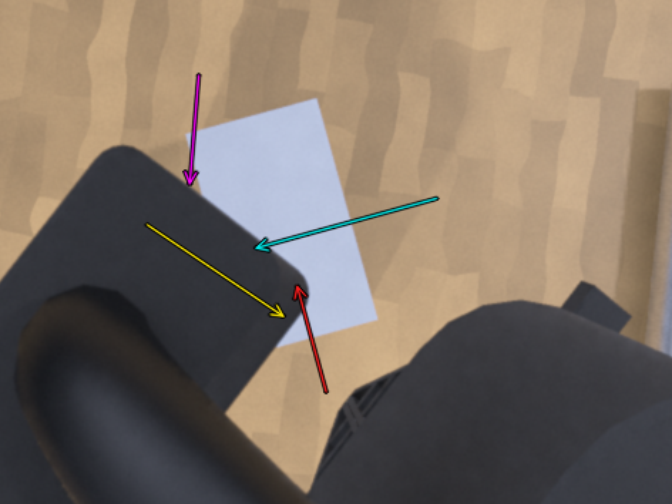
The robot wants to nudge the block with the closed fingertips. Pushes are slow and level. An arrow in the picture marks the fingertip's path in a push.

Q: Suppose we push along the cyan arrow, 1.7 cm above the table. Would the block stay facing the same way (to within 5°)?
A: No
